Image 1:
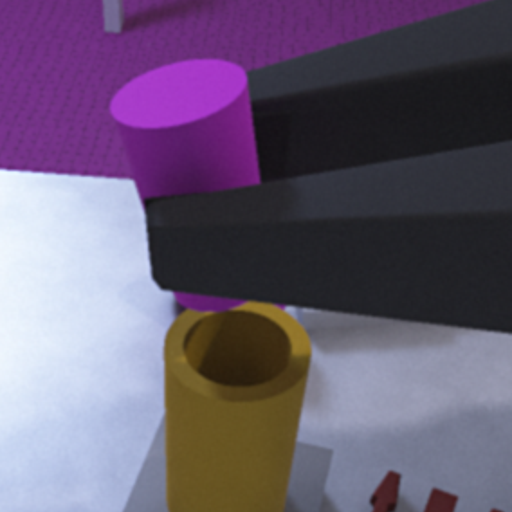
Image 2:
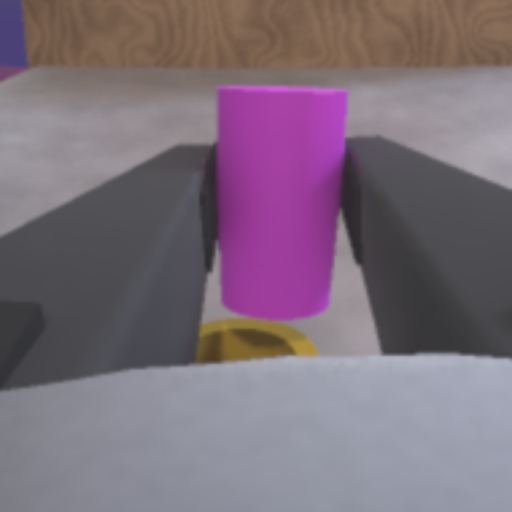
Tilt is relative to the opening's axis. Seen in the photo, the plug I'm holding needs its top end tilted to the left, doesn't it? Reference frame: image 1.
No

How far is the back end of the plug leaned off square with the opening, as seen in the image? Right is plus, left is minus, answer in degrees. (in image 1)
-13°

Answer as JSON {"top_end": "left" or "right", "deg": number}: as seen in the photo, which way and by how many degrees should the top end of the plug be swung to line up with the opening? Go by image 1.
{"top_end": "right", "deg": 13}

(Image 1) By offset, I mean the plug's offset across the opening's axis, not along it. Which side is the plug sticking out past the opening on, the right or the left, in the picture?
left

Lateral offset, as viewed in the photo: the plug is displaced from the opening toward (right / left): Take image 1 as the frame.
Left

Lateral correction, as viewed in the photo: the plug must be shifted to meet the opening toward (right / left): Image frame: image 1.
Right

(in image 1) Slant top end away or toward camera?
toward

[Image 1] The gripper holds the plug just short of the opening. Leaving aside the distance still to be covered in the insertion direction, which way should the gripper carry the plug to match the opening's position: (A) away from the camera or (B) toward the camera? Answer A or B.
B

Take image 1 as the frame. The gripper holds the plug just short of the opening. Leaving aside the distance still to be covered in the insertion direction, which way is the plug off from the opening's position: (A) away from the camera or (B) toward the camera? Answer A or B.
A
